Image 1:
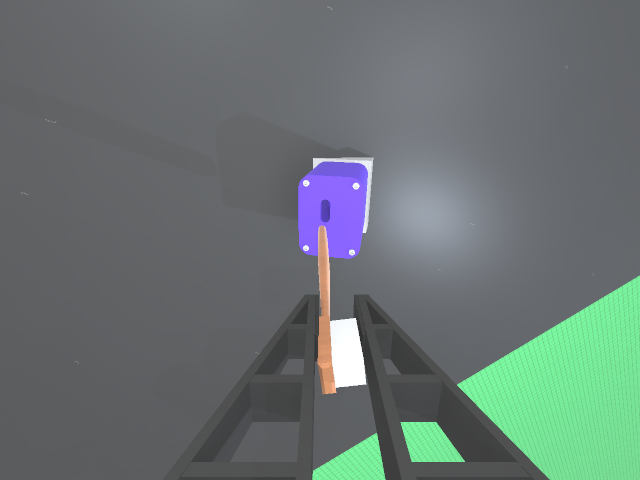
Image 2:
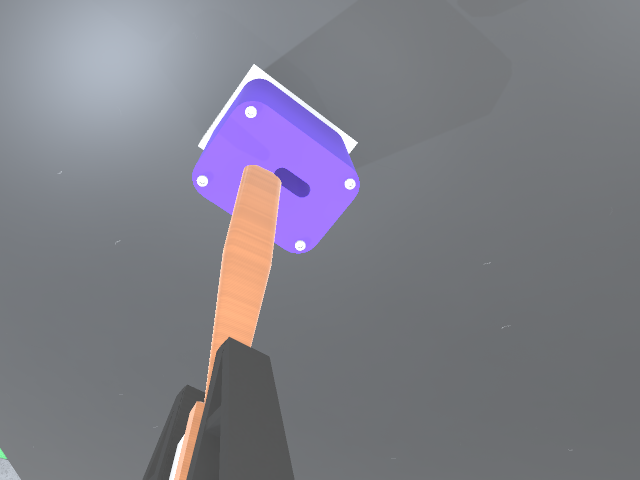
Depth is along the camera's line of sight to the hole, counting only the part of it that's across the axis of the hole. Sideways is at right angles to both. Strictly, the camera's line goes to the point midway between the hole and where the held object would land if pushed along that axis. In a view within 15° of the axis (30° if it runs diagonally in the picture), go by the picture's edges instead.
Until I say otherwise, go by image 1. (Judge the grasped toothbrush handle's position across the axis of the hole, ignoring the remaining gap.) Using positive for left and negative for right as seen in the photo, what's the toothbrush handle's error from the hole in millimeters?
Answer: -6 mm

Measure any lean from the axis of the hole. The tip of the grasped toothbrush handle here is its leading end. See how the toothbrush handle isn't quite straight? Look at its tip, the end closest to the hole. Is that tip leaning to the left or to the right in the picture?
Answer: Left

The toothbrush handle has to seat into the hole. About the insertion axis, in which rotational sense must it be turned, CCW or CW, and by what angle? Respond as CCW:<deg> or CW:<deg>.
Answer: CW:8.9

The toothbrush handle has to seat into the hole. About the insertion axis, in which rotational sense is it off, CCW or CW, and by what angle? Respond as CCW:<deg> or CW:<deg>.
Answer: CCW:8.9

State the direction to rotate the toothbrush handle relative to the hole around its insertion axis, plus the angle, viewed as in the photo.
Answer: clockwise, 8.9°

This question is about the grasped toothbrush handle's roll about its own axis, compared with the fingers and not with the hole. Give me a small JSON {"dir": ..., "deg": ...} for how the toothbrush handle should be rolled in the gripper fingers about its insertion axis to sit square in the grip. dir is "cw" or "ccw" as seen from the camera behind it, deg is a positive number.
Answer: {"dir": "cw", "deg": 7.6}

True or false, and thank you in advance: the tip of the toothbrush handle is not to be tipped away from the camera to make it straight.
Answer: True

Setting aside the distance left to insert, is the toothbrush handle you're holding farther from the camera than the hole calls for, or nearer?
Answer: Farther
